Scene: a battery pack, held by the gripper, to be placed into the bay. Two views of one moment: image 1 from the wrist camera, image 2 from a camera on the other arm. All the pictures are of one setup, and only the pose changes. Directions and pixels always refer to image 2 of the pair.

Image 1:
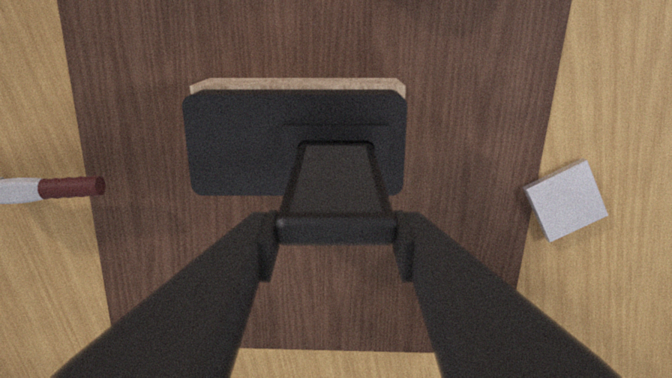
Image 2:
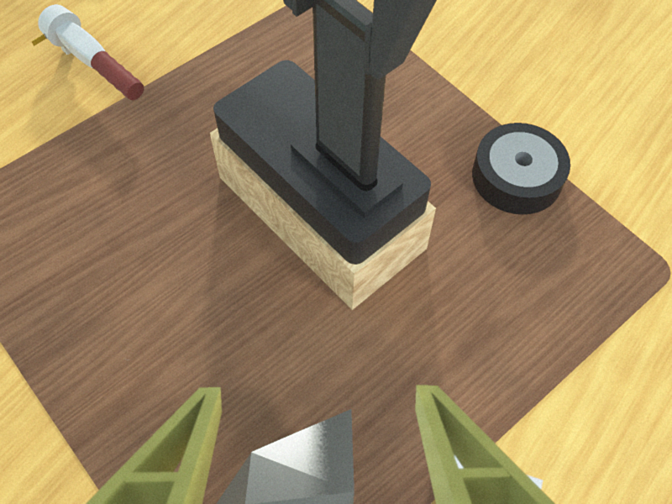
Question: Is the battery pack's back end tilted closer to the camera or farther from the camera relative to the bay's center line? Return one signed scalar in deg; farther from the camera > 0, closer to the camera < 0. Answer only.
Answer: 0
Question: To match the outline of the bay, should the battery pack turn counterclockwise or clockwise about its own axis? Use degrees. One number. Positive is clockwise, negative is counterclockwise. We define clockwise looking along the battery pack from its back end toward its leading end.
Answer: 0
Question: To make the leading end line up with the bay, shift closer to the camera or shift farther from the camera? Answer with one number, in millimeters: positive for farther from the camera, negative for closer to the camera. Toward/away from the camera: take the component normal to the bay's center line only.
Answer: 0
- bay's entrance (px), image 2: (346, 163)

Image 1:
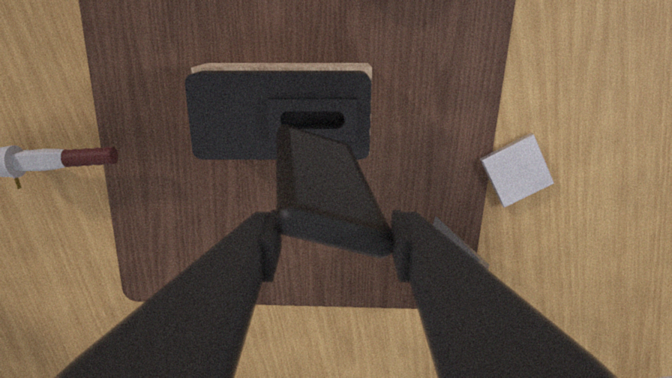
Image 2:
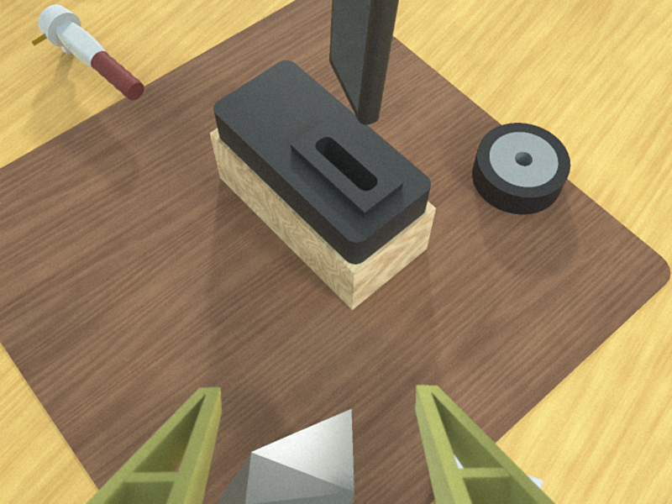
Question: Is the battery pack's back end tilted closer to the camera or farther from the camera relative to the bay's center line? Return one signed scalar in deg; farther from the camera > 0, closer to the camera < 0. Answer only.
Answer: -8
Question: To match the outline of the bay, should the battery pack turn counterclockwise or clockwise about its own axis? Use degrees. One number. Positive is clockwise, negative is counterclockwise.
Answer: -19
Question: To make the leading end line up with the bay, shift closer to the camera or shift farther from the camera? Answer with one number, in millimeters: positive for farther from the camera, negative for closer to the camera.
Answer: 2
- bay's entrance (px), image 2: (346, 163)

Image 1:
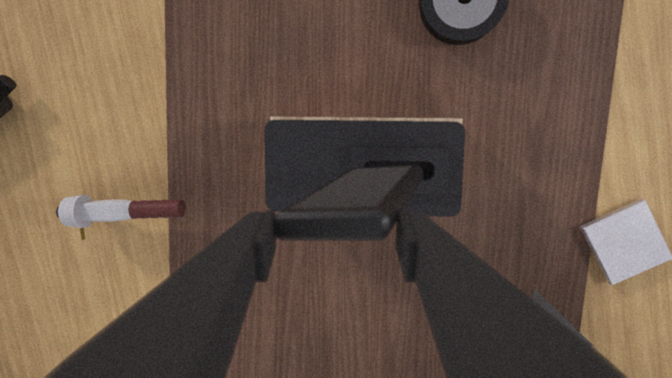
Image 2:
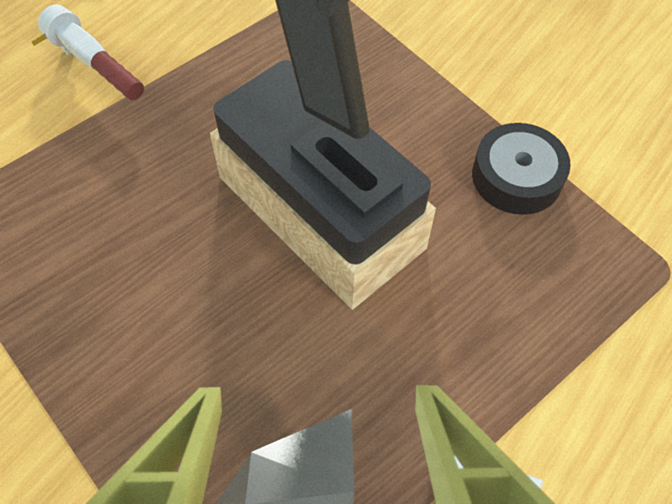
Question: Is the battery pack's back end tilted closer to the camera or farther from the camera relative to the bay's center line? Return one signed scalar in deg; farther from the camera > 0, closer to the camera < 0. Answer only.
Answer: 6
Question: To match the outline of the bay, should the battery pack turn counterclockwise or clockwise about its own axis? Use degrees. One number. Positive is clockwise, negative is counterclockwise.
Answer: 6
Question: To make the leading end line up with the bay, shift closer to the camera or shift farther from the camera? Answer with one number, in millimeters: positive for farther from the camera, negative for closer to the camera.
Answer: -5
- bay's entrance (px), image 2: (346, 163)
